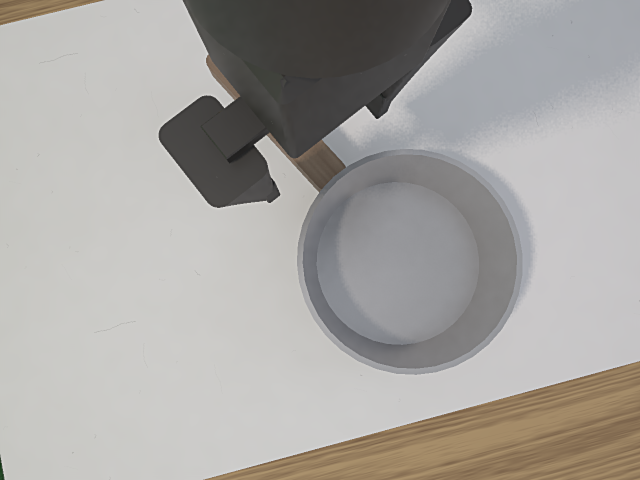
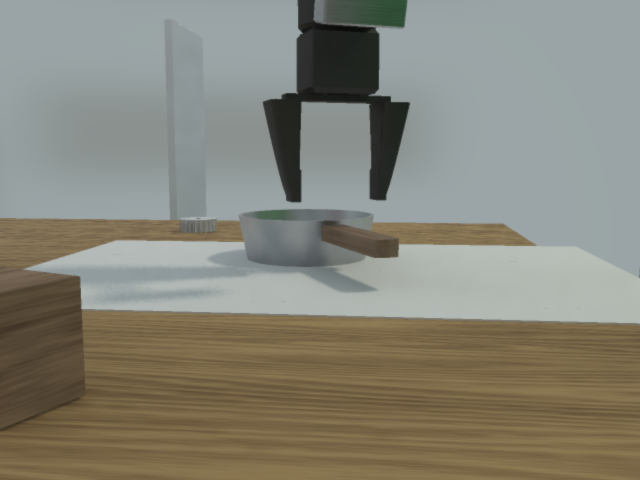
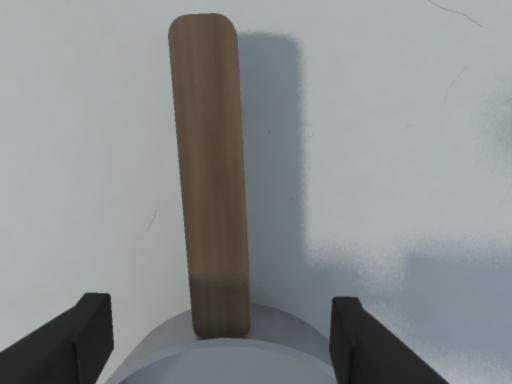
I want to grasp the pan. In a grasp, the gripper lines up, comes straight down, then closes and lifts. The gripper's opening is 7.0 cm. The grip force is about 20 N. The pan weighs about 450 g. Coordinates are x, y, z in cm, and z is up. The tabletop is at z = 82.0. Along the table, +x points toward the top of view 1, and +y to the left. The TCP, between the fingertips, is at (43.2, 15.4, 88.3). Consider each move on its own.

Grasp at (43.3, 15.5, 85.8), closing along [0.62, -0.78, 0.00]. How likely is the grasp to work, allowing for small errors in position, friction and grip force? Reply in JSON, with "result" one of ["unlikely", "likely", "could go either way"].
{"result": "could go either way"}

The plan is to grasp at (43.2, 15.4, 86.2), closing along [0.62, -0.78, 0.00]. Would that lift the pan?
No.

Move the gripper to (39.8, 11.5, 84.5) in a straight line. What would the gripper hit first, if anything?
The pan

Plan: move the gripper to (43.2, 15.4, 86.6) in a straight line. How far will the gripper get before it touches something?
All the way

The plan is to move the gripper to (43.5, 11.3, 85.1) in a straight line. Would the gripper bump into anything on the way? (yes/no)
yes
